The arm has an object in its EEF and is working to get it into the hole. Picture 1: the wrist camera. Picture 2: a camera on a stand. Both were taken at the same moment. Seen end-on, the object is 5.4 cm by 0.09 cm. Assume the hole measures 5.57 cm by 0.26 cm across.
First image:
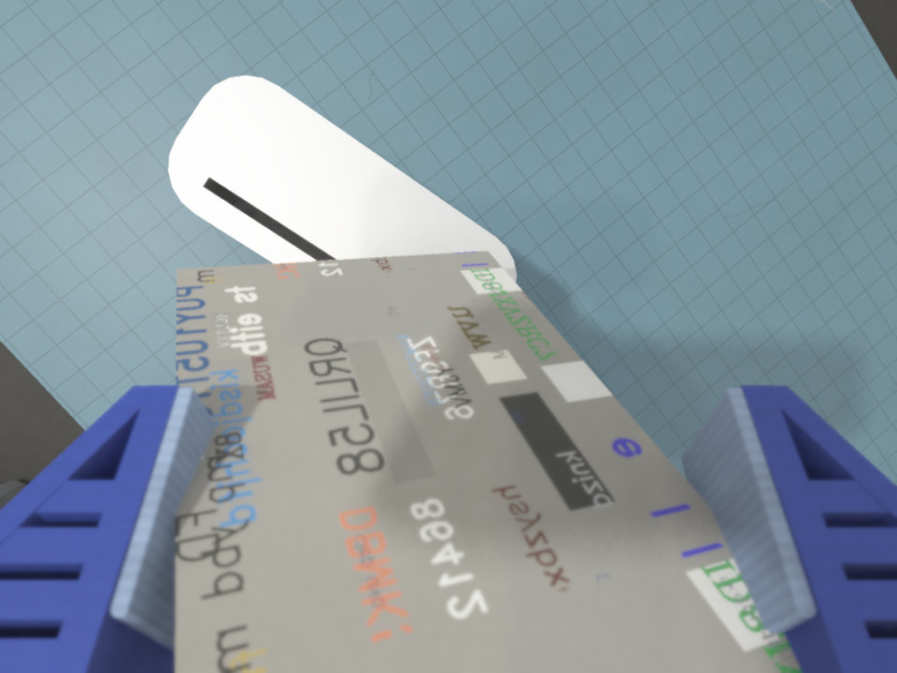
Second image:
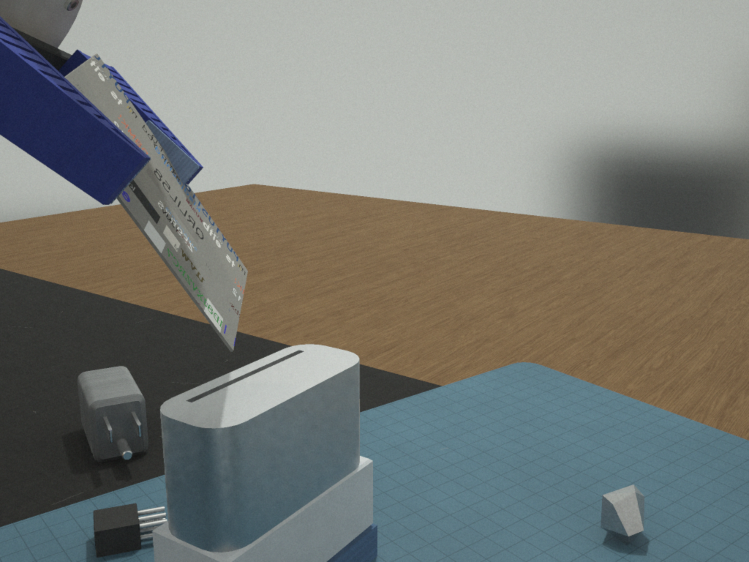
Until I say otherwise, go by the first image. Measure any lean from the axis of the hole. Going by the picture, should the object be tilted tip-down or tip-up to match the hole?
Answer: tip-down

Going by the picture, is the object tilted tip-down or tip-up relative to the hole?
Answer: tip-up

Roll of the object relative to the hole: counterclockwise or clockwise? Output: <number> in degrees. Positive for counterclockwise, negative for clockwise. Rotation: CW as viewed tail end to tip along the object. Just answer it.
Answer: 34.3

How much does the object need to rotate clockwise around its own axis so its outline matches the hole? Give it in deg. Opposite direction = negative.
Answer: 34.3

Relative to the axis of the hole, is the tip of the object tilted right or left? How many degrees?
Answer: 12.0 degrees left

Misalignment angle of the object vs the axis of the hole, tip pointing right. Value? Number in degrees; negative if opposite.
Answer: -12.0

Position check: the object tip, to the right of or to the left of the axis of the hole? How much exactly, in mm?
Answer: 4.9 mm right

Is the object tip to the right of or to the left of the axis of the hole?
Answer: right

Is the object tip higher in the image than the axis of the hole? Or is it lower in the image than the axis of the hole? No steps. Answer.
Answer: lower

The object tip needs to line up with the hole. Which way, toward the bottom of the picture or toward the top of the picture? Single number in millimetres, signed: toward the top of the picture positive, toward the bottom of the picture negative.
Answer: 1.3
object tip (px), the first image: [345, 260]
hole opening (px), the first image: [323, 257]
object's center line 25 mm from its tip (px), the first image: [381, 340]
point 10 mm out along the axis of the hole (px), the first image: [320, 255]
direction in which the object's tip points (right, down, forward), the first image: [-0.33, -0.55, 0.77]
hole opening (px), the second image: [249, 374]
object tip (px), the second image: [240, 308]
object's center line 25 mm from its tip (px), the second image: [196, 246]
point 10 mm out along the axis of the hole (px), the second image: [248, 345]
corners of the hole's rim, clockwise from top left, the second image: [185, 400], [299, 349], [304, 351], [191, 402]
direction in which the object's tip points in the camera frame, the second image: [0.47, 0.78, 0.42]
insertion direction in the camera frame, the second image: [0.00, 0.97, 0.25]
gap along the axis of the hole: 24.6 mm
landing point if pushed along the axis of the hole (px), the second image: [243, 379]
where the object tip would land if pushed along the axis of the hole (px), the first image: [346, 264]

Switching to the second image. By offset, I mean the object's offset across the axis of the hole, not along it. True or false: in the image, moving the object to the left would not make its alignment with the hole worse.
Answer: False

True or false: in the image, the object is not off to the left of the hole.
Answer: False
